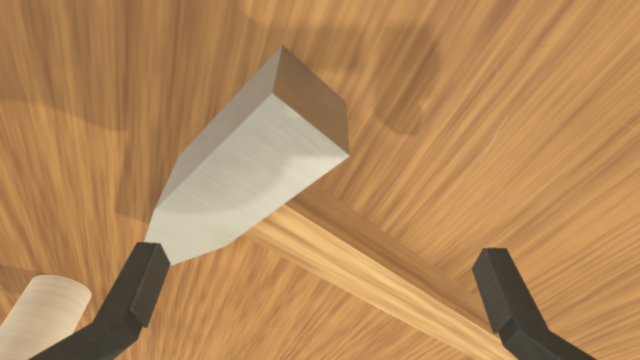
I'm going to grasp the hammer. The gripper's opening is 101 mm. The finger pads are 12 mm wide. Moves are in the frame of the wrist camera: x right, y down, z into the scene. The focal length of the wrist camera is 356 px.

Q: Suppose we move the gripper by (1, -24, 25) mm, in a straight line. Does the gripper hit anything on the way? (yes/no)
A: yes
